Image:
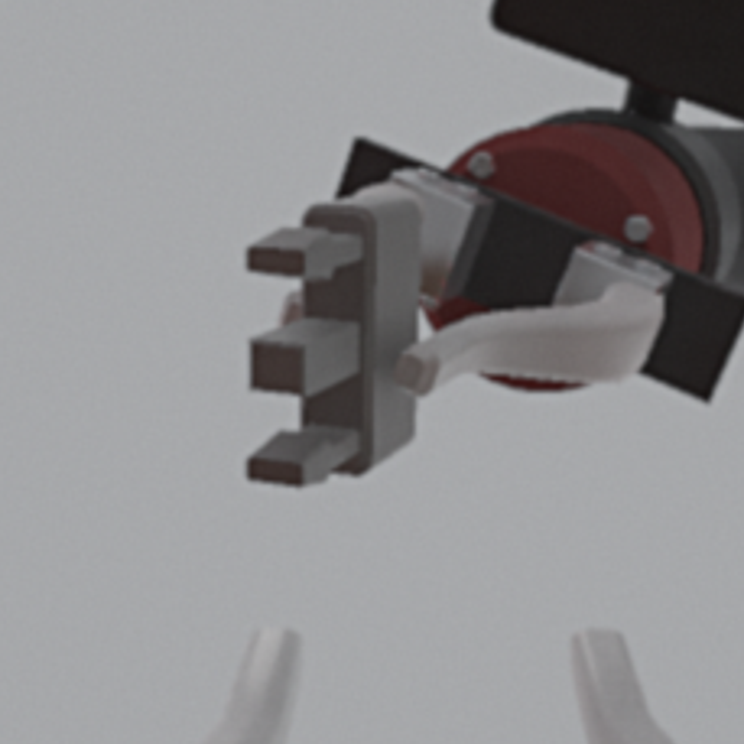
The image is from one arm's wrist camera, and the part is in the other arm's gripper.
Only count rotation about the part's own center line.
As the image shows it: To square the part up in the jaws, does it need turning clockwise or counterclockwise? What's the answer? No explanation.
Clockwise
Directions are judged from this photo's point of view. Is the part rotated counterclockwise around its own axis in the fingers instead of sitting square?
Yes
